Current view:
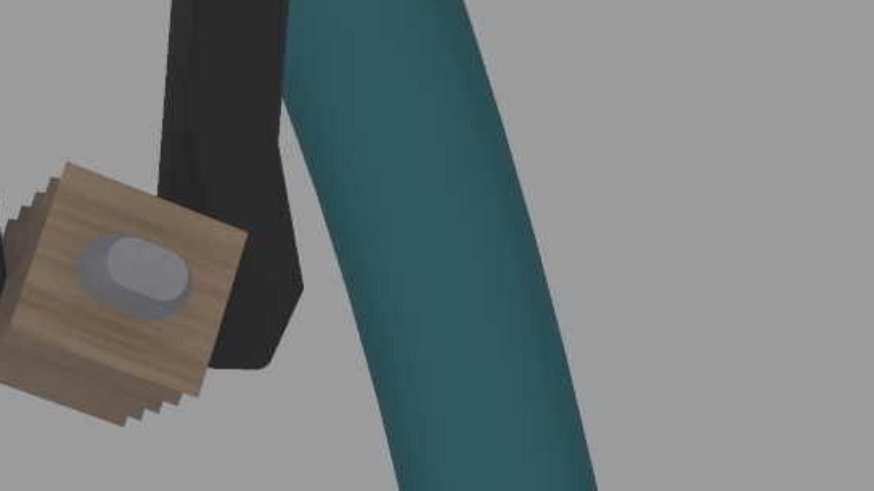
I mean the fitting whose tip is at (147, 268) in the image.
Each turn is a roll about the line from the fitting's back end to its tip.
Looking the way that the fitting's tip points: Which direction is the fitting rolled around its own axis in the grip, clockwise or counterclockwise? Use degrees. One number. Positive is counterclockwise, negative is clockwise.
+18

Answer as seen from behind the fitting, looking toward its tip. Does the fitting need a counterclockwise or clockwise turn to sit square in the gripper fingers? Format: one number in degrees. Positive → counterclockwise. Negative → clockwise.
-18

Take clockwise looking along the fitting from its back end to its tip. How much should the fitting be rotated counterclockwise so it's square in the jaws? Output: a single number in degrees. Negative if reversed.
-18
